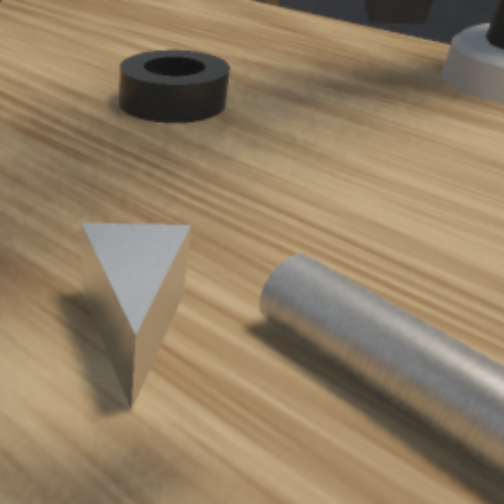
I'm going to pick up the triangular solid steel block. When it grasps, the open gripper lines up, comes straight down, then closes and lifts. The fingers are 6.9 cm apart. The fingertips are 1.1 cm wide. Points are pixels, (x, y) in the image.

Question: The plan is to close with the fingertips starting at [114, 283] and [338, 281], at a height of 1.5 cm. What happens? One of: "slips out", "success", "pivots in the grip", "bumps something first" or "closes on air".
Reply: bumps something first
